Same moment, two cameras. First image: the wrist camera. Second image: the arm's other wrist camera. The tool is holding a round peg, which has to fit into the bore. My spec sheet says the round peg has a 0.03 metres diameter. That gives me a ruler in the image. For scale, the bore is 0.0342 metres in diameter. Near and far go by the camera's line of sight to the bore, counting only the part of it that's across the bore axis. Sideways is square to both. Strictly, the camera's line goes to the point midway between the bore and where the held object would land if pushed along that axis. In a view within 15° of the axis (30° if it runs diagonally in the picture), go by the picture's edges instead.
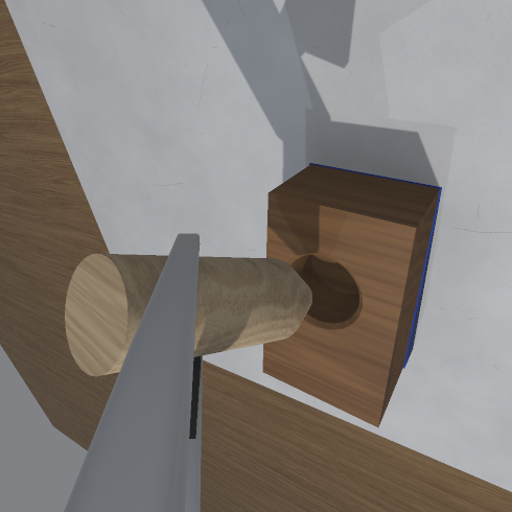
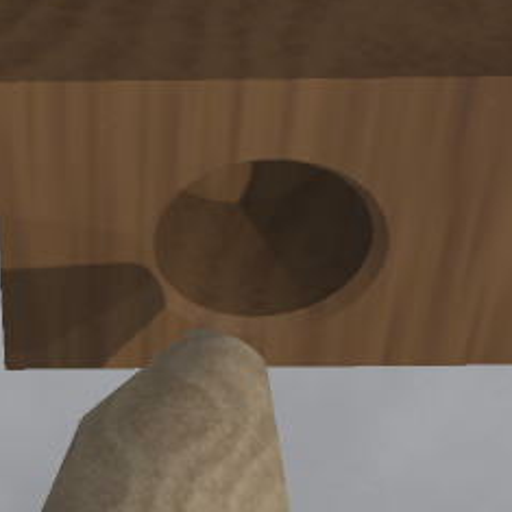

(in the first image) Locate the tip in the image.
(298, 296)

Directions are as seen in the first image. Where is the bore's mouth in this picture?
(319, 291)

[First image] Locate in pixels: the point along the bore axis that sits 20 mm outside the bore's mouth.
(300, 316)

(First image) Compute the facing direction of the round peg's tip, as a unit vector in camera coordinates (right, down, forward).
[0.69, 0.11, 0.72]

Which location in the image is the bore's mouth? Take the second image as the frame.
(264, 251)

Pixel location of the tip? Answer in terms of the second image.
(224, 355)

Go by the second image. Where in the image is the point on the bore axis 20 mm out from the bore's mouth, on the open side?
(283, 354)

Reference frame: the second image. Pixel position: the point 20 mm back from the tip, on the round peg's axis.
(176, 483)

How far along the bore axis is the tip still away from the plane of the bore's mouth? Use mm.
18.7 mm

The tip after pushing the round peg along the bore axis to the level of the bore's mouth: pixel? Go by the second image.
(211, 259)

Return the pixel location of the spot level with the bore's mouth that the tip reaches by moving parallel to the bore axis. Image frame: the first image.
(317, 275)

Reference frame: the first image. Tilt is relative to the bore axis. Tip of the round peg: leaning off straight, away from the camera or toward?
Away

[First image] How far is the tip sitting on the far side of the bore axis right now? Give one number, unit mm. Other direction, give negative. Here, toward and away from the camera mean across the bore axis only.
-6.5

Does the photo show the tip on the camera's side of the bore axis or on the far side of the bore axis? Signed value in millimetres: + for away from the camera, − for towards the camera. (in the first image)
-6.5

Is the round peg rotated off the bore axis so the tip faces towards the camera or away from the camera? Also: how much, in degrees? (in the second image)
towards, 9°

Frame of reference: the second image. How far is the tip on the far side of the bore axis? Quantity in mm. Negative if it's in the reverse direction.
0.2
